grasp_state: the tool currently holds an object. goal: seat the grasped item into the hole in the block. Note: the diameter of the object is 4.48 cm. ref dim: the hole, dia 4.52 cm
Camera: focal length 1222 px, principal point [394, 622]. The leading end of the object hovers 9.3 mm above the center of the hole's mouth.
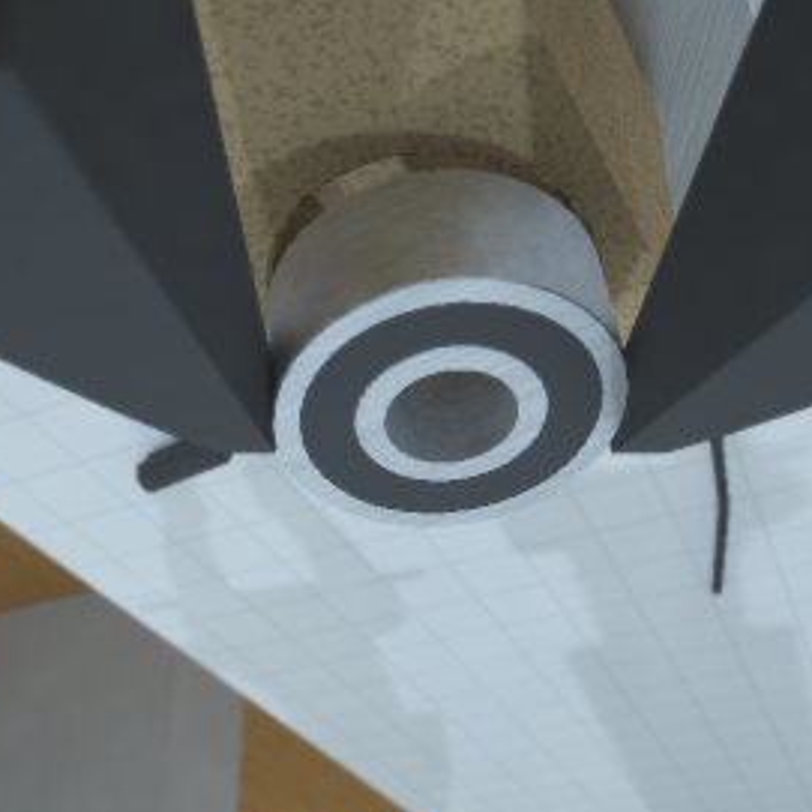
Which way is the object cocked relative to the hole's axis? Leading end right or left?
left
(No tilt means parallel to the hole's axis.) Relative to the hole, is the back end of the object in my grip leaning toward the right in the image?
Yes
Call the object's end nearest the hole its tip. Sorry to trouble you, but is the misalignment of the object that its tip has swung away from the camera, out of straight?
Yes
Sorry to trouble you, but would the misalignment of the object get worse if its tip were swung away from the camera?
Yes
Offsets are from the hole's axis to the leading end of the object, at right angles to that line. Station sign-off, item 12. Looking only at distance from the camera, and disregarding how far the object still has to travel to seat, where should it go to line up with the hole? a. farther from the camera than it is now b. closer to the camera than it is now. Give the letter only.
a
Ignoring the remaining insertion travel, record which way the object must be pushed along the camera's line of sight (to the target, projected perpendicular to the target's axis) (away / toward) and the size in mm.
Away, 5 mm
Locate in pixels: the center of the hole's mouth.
[433, 285]
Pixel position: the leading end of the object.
[434, 313]
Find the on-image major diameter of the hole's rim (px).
323
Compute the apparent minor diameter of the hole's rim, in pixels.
227
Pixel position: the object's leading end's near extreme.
[430, 170]
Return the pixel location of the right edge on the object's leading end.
[600, 296]
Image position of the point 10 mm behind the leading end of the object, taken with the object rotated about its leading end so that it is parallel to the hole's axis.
[436, 372]
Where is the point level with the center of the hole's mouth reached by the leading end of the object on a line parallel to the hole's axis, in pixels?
[433, 260]
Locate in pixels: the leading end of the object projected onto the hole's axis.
[434, 337]
